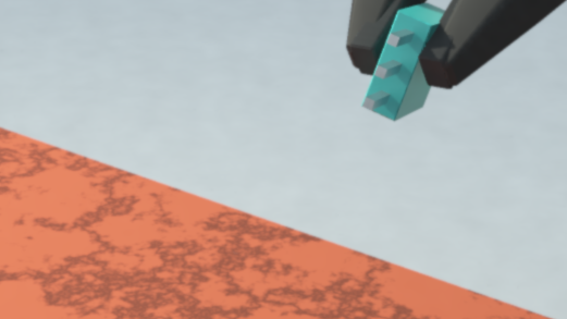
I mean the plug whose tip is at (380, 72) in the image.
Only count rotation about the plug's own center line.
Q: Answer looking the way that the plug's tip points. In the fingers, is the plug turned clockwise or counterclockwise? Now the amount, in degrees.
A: Counterclockwise, 16°

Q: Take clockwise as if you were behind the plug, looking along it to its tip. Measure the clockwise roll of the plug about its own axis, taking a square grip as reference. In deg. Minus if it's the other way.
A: -16

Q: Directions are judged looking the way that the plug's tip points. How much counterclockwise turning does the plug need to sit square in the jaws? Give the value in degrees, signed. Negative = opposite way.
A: -16
